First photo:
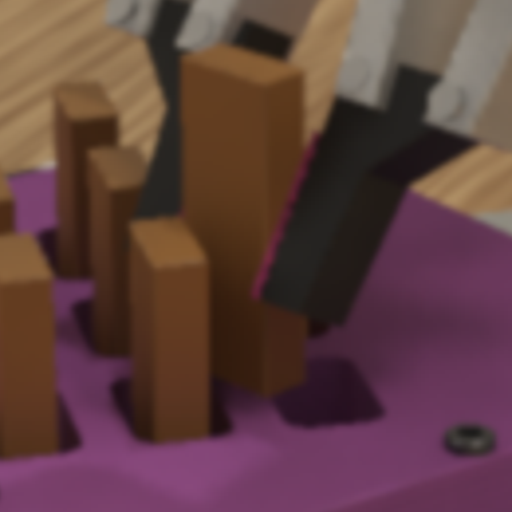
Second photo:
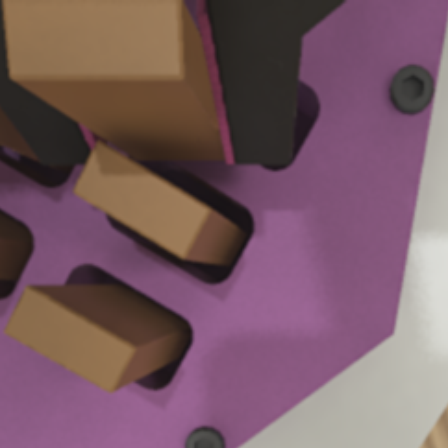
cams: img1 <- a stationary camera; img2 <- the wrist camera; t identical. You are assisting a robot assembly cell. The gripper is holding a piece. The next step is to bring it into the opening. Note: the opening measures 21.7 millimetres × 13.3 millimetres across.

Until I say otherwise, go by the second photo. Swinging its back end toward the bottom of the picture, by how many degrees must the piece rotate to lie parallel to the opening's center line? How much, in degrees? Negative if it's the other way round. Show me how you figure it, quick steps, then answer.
Leading end at (186, 135)
30 mm back along its center line: (133, 78)
If it were straight, that would be at (132, 76)
The difference has a component of 1.5 px toward the bottom of the picture
At about 10.36 px/mm, that's 1.5 / 10.36 = 0.1 mm
Its back end leans asin(0.1 / 30) = 0° that way
=> 0
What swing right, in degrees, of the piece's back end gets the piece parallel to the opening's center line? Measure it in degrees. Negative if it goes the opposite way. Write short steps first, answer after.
Leading end at (186, 135)
30 mm back along its center line: (133, 78)
If it were straight, that would be at (132, 76)
The difference has a component of 0.7 px right
At about 9.5 px/mm, that's 0.7 / 9.5 = 0.1 mm
Its back end leans asin(0.1 / 30) = 0° that way
=> 0
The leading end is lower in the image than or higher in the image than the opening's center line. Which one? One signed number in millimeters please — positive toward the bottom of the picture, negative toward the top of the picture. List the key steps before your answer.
Leading end at (186, 135), opening at (242, 99)
Gap along the axis ≈ 1.5 mm
Pushed straight in, it lands at (188, 137)
Its miss has a component of 38.1 px toward the bottom of the picture
Scale that way ≈ 7.23 px/mm
Offset = 38.1 / 7.23 = 5.3 mm
=> 5.3
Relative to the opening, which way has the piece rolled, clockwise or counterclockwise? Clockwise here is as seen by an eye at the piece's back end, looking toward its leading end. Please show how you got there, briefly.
Across its leading end, its midline runs from (134, 135) to (238, 135)
Matched to the opening, that would run from (139, 106) to (231, 164)
So it's rolled about 31° counterclockwise
=> counterclockwise
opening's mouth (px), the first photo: (319, 391)
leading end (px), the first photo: (244, 374)
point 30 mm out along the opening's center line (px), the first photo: (320, 176)
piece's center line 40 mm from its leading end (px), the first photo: (243, 86)
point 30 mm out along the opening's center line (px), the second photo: (211, 26)
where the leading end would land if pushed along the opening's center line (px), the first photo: (244, 385)
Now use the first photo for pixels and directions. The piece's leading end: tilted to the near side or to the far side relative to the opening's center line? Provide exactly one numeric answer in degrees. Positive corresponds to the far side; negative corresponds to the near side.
0
